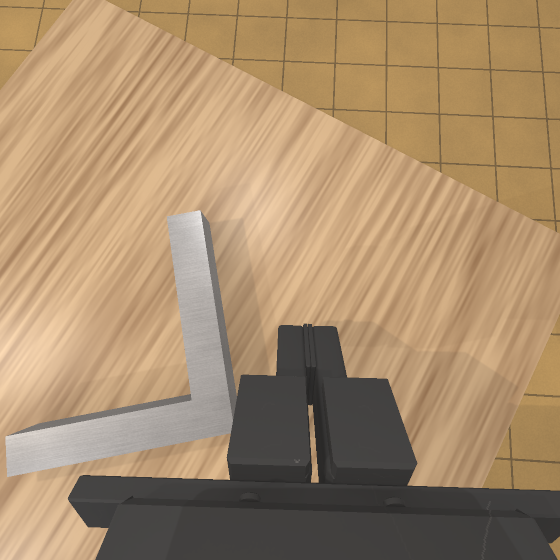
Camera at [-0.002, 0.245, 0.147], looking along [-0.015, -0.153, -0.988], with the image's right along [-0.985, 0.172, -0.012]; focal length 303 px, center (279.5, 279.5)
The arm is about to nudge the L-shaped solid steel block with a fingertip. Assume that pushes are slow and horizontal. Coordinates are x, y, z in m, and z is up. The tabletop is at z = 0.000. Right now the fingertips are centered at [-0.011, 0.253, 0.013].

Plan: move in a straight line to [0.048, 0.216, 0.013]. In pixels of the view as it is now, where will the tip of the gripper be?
[161, 282]

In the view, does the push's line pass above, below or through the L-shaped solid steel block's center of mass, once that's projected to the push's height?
Above it

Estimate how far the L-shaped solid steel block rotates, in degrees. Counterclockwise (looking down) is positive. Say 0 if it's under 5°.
28
